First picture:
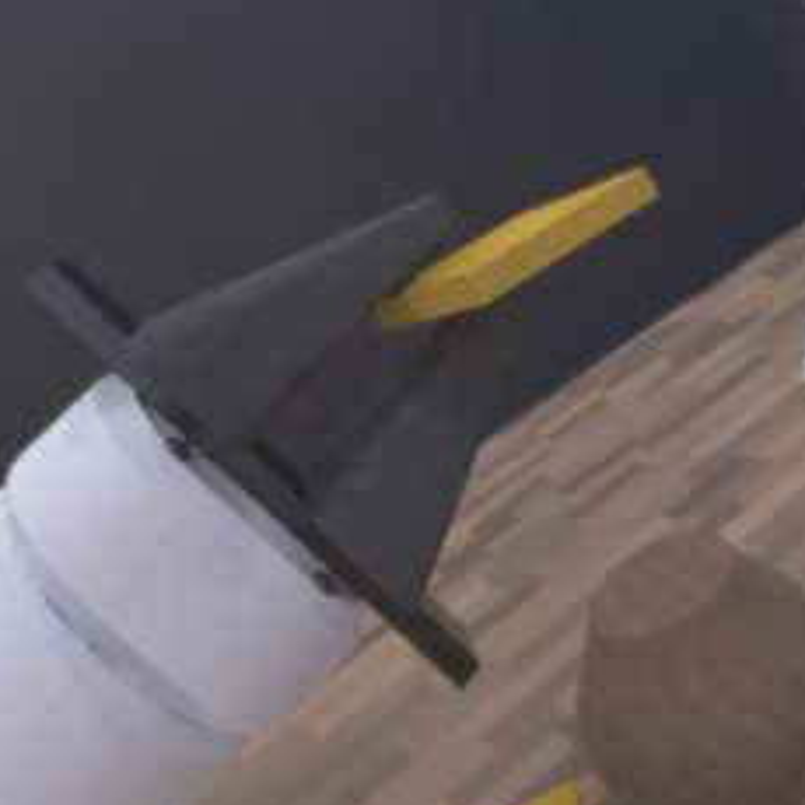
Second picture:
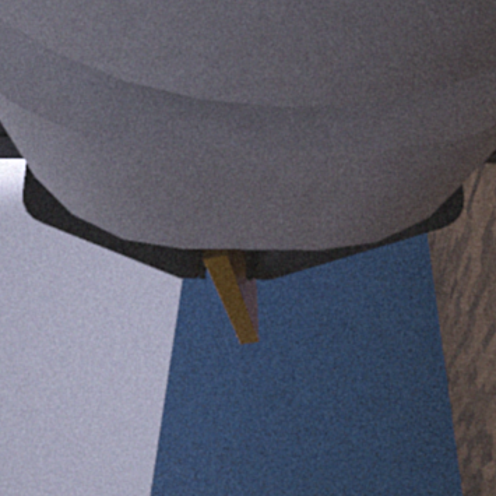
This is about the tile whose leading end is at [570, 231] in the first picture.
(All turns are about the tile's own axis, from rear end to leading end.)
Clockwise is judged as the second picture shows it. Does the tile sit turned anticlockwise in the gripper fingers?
yes
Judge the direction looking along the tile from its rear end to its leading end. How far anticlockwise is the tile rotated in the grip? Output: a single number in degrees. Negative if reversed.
17
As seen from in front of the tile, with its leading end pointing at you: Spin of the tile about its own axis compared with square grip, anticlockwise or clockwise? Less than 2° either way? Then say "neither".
clockwise
